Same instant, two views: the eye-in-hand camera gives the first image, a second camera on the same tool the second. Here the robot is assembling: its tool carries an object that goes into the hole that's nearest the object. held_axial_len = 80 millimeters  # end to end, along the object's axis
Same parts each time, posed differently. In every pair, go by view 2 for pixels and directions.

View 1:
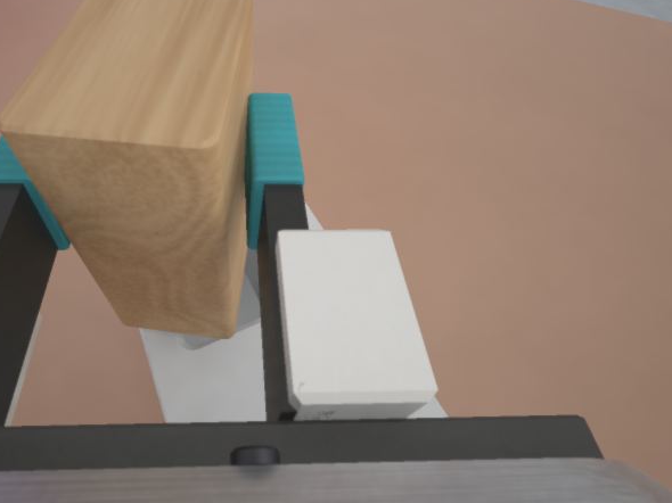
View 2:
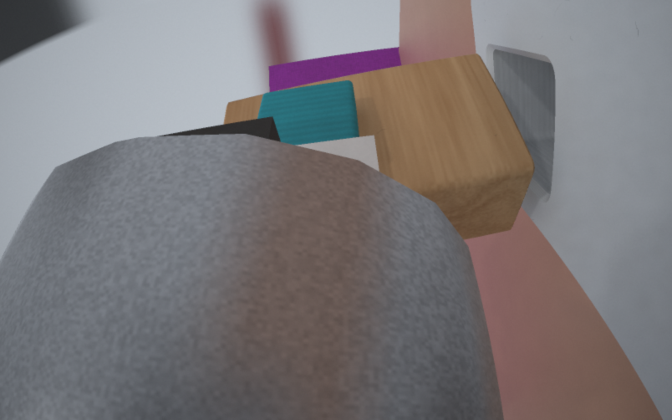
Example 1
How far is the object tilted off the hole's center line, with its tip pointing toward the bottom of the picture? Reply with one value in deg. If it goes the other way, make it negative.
-3.2

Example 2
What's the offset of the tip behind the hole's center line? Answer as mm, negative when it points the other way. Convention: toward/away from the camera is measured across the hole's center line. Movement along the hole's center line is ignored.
1.1

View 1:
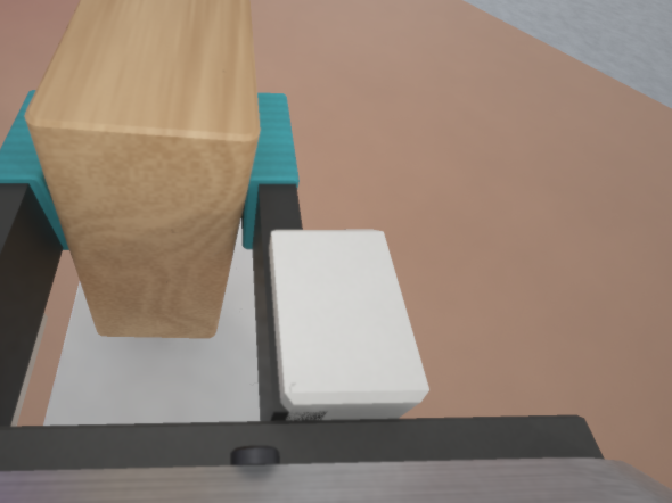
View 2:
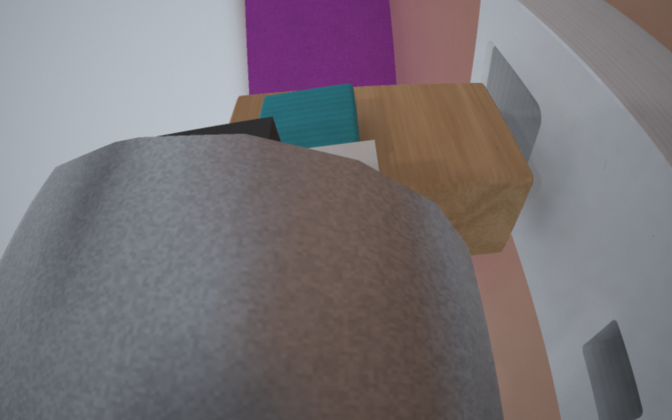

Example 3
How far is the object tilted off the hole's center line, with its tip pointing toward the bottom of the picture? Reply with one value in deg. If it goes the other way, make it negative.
0.0

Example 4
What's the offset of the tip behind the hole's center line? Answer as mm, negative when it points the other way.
-17.5

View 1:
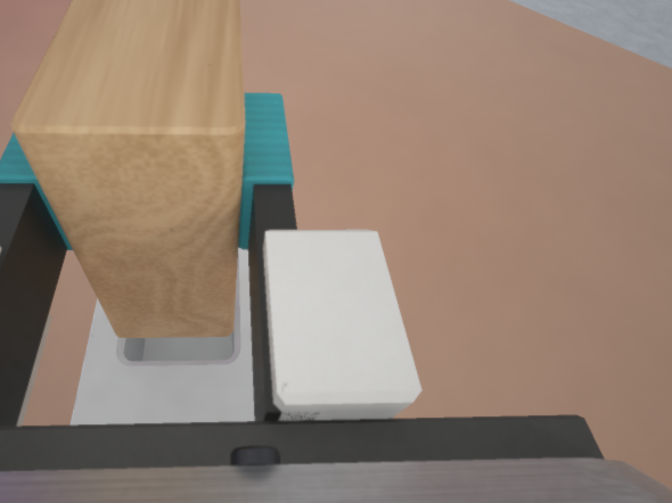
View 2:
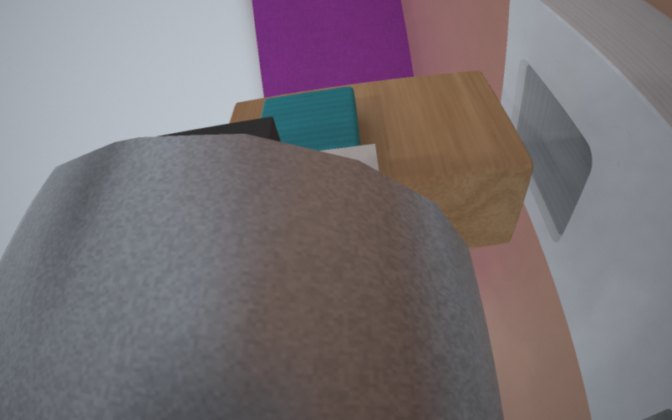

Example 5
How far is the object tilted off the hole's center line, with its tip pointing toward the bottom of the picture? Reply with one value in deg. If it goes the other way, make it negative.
0.0

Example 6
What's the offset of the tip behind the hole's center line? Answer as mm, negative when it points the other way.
0.0
